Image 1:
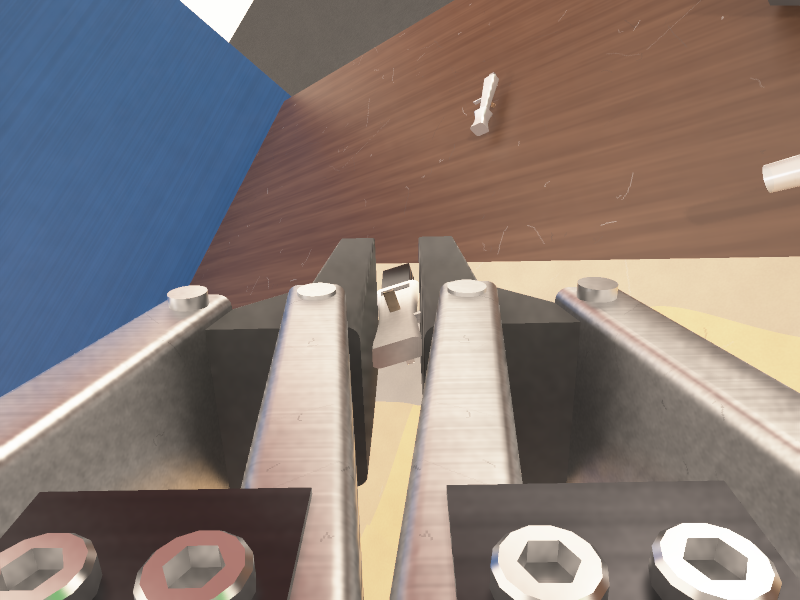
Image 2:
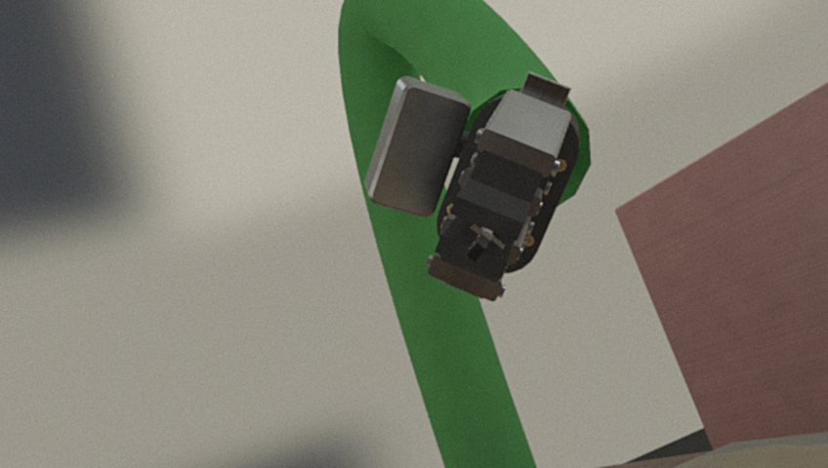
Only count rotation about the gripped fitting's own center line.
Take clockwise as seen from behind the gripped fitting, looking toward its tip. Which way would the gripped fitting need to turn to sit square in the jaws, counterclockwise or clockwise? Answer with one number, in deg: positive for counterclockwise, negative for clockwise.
-17

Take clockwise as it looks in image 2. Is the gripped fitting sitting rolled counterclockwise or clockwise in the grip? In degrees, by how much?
17 degrees clockwise
